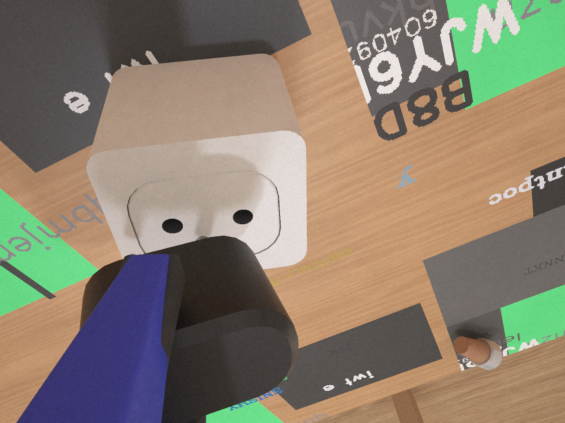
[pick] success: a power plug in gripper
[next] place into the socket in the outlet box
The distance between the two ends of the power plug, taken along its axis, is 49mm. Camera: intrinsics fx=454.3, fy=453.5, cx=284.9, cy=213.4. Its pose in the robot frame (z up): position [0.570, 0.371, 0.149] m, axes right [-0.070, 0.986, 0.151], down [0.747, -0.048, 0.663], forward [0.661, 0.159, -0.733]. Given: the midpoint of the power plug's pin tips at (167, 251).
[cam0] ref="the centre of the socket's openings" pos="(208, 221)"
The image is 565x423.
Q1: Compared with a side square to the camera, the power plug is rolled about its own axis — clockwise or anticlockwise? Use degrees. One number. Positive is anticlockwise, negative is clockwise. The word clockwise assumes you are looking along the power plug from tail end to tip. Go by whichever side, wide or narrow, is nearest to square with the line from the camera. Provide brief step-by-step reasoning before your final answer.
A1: Across its tip, its midline runs from (123, 262) to (209, 240)
Square to the camera, that would run from (123, 260) to (210, 241)
So it's rolled about 2° anticlockwise
Answer: +2
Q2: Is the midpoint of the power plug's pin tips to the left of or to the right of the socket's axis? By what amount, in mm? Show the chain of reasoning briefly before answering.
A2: Tip at (167, 251), socket at (208, 221)
Gap along the axis ≈ 3.7 mm
Pushed straight in, it lands at (168, 241)
Its miss has a component of 39.4 px to the left
Scale that way ≈ 3.74 px/mm
Offset = 39.4 / 3.74 = 10.5 mm
Answer: left, 10.5 mm
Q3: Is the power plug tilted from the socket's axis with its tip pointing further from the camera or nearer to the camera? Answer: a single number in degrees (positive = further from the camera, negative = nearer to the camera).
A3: +18
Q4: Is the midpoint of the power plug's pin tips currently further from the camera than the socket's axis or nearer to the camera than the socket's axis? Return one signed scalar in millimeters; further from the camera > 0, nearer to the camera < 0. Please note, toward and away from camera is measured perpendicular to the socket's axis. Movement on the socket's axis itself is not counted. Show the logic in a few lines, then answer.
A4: Tip at (167, 251), socket at (208, 221)
Gap along the axis ≈ 3.7 mm
Pushed straight in, it lands at (168, 241)
Its miss has a component of 19.9 px further from the camera
Scale that way ≈ 2.64 px/mm
Offset = 19.9 / 2.64 = 7.5 mm
Answer: +7.5
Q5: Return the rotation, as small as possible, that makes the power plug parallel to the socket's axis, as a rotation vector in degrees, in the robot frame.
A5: [9, 17, 0]
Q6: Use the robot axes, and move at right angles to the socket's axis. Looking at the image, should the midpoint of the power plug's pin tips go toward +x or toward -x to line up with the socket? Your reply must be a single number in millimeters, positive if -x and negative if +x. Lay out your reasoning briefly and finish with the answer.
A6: Move to the right ≈ 10.5 mm, along [0.08, 1.00, 0.00]
Move further from the camera ≈ -7.5 mm, along [1.00, -0.08, 0.00]
x: 10.5 × 0.08 + -7.5 × 1.0 = -6.7 mm
Answer: +6.7
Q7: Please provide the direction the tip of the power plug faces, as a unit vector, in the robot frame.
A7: [0.29, -0.16, -0.94]
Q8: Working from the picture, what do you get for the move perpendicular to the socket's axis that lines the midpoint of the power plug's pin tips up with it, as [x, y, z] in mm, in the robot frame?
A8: [-6.7, 11.1, 0.0]
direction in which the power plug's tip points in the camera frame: [-0.32, -0.40, 0.86]
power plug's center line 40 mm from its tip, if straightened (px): (160, 391)
